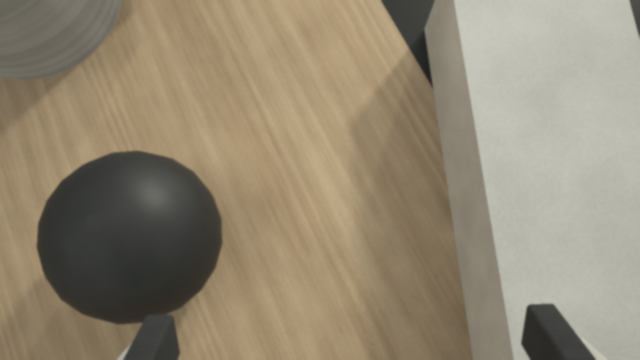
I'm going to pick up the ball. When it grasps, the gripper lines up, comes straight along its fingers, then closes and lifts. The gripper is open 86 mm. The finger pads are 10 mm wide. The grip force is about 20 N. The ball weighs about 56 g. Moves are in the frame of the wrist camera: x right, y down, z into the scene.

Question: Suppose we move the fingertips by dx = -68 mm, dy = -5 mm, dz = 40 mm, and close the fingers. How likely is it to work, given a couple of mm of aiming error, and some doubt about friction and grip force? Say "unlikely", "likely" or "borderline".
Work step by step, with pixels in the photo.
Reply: Open fingertips: [10, 279] and [265, 272]
Their height above the table: 24 mm
Way in: clear.
The fingers overlap it by 23 mm from their tips.
Width at the pads: 52 mm
Once gripped, the pads press on it about 20° from head-on.
Weight: about 56 g
Center of mass: [135, 235]
The pads can hold that.
Answer: likely

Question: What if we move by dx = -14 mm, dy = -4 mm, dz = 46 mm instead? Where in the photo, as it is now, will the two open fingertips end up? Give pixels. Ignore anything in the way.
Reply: [176, 277] and [422, 270]

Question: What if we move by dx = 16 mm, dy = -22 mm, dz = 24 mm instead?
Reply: [254, 234] and [540, 225]

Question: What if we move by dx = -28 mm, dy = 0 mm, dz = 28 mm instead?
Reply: [115, 304] and [392, 296]

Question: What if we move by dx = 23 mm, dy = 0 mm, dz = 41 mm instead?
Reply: [281, 293] and [535, 286]

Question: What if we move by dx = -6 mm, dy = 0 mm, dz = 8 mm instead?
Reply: [162, 323] and [484, 314]
